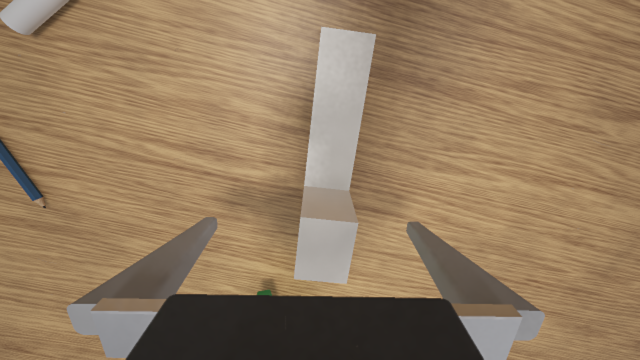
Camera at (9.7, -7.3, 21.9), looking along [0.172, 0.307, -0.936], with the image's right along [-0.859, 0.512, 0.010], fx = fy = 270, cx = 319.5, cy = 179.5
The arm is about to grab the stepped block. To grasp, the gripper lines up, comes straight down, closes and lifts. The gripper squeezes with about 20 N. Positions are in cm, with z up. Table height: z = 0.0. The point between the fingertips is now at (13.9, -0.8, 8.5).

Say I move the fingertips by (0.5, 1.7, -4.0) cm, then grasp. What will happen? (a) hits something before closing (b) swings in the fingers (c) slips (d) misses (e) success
e

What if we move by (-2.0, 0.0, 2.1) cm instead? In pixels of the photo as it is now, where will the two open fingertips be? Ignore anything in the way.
(235, 225) and (456, 230)

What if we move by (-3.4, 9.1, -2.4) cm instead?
(344, 279) and (490, 281)
